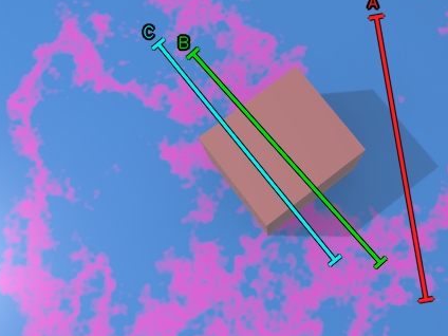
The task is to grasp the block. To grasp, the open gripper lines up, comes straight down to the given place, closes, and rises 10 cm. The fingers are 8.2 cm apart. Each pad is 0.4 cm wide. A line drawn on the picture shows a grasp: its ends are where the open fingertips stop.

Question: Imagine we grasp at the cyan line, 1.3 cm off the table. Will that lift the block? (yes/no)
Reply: yes
